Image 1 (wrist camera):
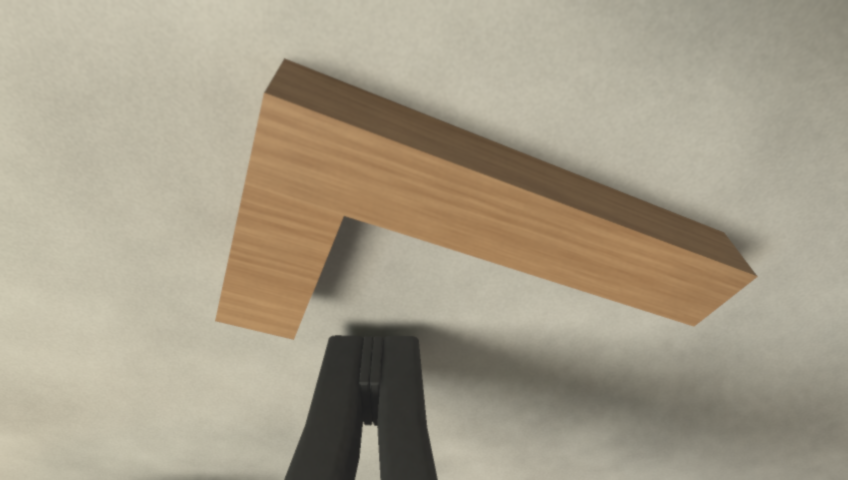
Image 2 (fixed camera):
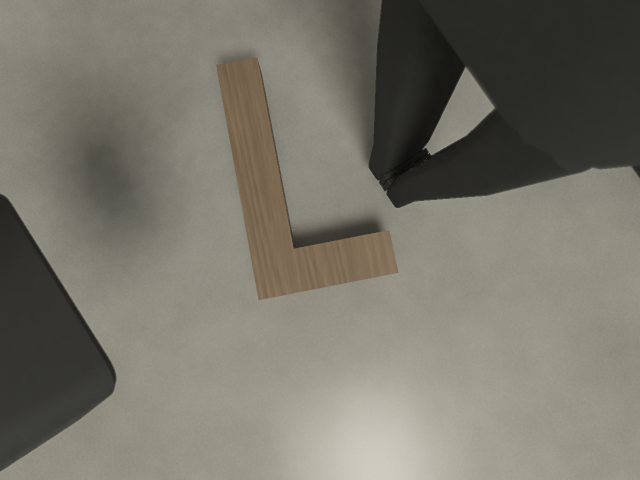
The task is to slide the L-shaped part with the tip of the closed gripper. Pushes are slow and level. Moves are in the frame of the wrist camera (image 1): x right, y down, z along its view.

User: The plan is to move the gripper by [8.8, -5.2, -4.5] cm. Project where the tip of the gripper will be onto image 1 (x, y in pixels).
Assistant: [813, 143]

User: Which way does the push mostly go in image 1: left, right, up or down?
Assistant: right

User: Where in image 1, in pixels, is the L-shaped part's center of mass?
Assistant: [447, 223]

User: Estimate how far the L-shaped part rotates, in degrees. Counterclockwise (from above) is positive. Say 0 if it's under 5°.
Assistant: 37

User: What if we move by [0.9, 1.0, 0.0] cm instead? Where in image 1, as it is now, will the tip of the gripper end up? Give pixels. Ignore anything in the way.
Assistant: [405, 392]

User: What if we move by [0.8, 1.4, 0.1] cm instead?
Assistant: [401, 407]

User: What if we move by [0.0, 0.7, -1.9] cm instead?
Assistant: [366, 405]
